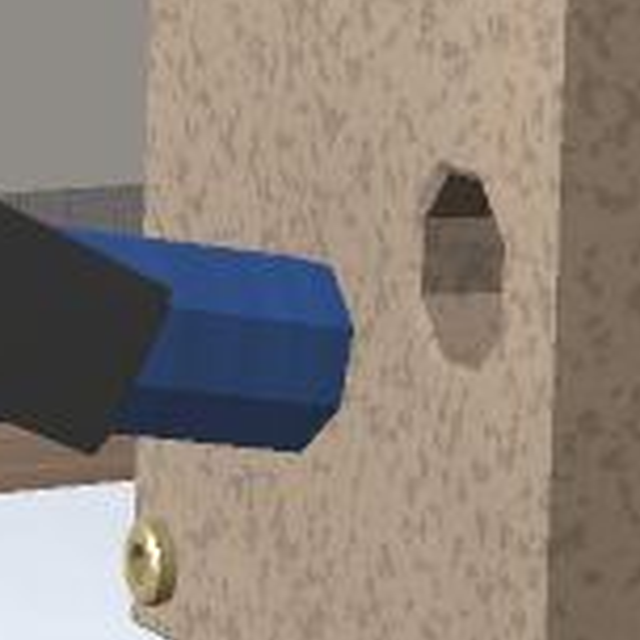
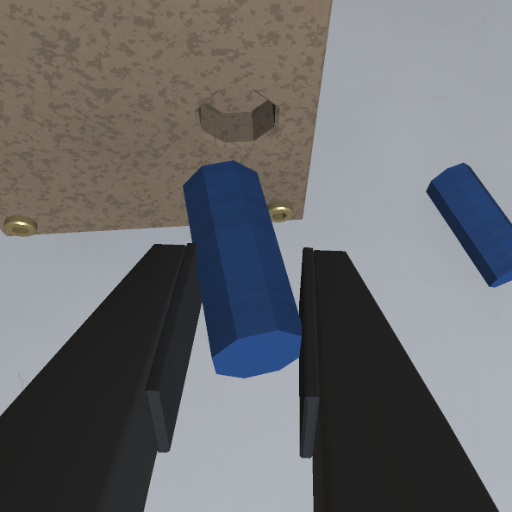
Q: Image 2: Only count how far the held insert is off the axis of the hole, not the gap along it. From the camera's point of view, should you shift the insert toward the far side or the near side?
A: The near side
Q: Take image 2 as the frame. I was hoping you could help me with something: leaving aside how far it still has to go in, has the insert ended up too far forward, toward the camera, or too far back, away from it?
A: back
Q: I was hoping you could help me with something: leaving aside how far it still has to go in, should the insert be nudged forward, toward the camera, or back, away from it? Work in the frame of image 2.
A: forward
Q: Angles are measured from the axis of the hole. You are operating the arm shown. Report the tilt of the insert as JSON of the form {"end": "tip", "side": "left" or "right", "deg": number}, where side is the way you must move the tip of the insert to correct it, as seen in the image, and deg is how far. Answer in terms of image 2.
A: {"end": "tip", "side": "right", "deg": 8}
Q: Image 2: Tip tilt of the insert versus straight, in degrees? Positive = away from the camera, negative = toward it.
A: +10°
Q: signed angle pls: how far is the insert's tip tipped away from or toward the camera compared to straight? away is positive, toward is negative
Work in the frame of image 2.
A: +10°
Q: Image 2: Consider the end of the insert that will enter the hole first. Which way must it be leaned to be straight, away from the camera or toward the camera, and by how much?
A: Toward the camera, 10°
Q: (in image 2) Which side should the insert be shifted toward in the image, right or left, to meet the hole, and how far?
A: Right, 3 mm
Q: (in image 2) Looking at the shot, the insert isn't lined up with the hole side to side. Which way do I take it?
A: Right
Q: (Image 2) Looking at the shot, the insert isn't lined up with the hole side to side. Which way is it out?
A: Left
